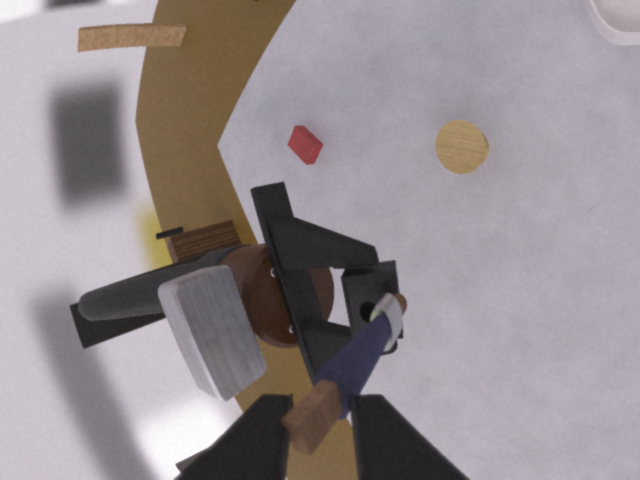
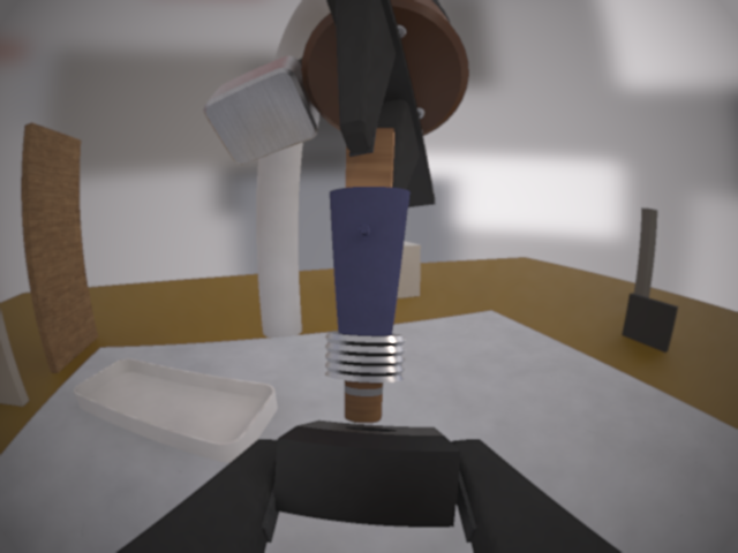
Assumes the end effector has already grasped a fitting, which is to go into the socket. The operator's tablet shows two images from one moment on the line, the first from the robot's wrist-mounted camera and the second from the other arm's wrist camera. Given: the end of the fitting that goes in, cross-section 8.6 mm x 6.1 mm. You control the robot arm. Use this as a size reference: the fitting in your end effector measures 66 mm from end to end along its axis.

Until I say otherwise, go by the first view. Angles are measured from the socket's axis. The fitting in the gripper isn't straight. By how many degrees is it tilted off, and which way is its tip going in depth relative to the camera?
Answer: 3°, tip toward the camera
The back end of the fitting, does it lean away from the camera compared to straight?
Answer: Yes
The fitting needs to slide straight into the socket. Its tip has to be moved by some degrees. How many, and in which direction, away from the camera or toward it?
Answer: 3 degrees, away from the camera.
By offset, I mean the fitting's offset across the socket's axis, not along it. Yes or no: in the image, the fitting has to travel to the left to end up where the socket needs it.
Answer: Yes
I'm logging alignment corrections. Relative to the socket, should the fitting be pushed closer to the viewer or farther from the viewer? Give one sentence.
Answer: It should be pushed farther from the viewer.
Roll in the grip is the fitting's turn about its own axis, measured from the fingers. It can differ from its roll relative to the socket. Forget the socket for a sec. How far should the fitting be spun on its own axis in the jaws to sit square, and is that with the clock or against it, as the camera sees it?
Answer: 13 degrees with the clock
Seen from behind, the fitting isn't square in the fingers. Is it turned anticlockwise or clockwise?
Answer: anticlockwise
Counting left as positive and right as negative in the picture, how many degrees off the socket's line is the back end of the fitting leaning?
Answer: 18°
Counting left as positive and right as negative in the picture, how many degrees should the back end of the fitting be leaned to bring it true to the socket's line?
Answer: -18°
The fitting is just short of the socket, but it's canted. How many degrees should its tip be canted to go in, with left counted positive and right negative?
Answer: +18°
